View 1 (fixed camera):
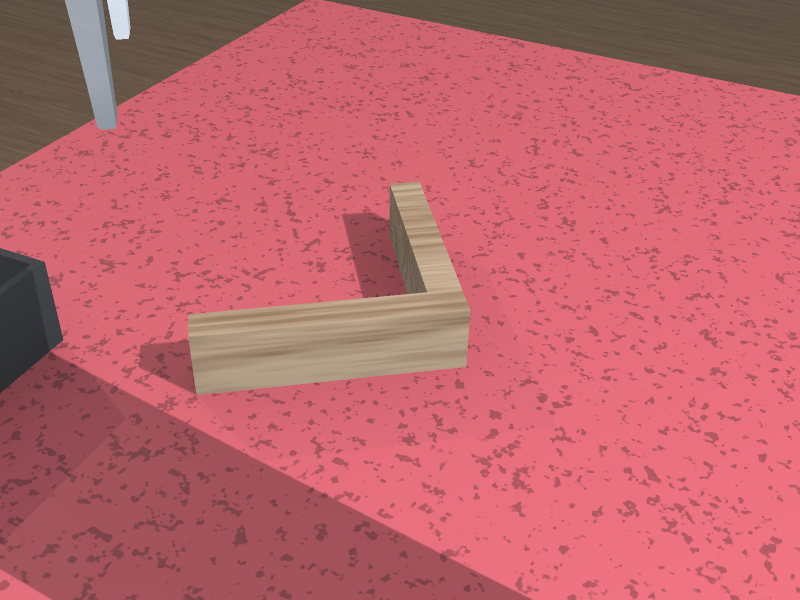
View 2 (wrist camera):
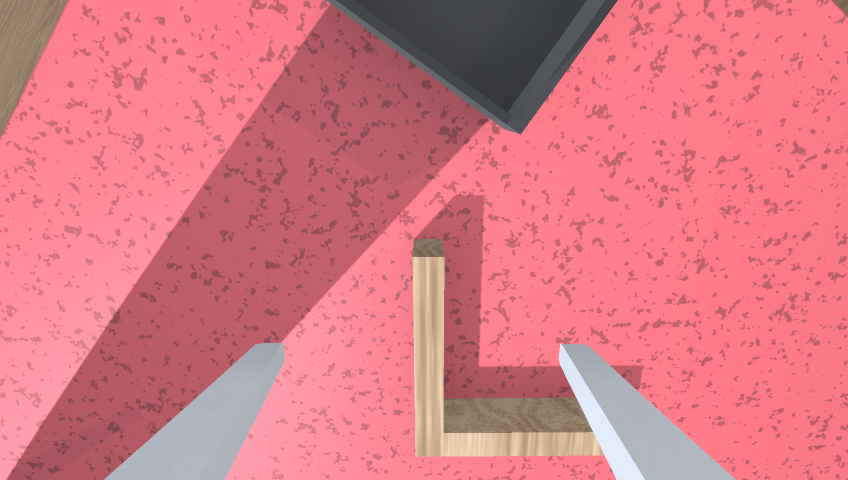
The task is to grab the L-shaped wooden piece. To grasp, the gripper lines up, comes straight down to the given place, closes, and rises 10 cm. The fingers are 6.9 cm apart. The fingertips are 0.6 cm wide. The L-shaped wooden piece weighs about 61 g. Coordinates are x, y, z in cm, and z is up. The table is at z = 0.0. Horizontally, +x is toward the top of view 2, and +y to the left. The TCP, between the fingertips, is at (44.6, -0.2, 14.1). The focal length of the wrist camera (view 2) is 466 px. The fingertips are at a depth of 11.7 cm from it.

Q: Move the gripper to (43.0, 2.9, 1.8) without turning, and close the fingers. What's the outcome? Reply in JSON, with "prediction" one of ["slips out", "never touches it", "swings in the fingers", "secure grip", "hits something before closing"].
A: {"prediction": "hits something before closing"}

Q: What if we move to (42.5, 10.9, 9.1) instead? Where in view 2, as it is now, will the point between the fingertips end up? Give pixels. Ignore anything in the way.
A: (117, 333)

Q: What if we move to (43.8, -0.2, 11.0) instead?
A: (422, 321)

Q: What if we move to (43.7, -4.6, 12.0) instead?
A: (567, 343)

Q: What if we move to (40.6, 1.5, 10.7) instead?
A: (372, 404)
